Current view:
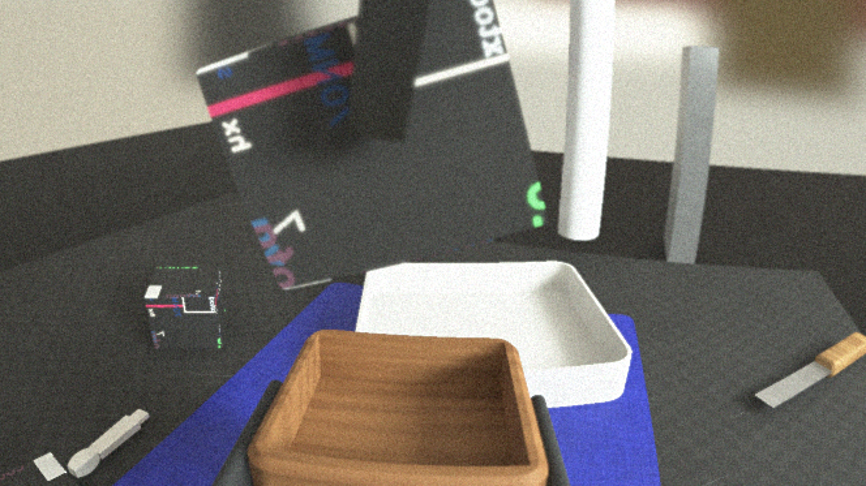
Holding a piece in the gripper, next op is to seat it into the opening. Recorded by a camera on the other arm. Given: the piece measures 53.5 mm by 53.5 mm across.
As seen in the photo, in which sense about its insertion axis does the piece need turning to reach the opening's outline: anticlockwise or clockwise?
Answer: clockwise

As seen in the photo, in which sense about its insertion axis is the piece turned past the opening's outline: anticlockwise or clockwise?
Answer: anticlockwise

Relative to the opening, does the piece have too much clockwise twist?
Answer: No.

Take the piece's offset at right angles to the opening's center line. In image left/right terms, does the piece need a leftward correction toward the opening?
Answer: Yes

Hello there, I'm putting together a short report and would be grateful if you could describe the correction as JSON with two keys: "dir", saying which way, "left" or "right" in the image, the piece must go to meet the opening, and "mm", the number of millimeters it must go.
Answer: {"dir": "left", "mm": 1.3}

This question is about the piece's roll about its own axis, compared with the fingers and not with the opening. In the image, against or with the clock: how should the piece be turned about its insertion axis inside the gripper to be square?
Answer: against the clock

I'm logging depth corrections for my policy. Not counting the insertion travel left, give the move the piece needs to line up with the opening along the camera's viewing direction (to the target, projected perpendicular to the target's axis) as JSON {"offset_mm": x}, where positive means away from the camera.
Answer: {"offset_mm": -5.0}

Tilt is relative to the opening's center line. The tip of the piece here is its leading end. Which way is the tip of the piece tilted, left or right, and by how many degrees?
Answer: Right, 18 degrees

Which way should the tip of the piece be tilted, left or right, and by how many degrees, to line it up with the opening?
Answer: Left, 18 degrees

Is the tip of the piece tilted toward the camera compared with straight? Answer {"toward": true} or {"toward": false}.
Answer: {"toward": false}
